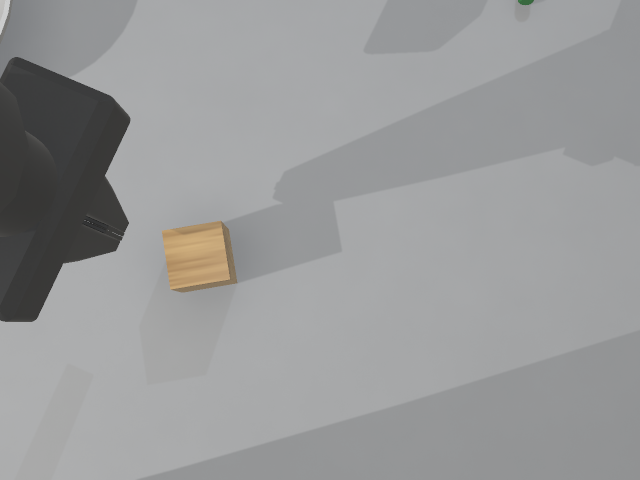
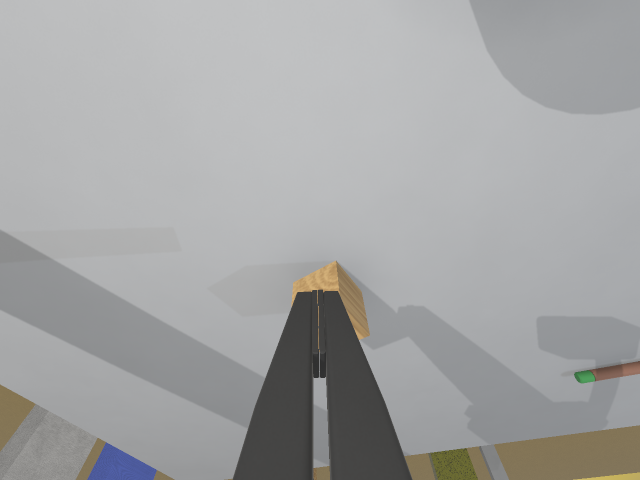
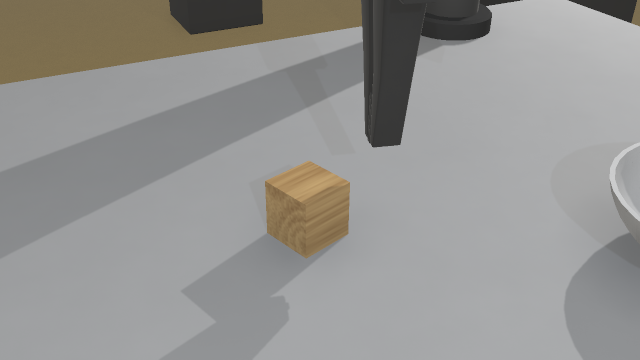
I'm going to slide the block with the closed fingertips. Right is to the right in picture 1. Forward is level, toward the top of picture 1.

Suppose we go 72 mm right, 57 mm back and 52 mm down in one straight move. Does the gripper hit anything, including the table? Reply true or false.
true
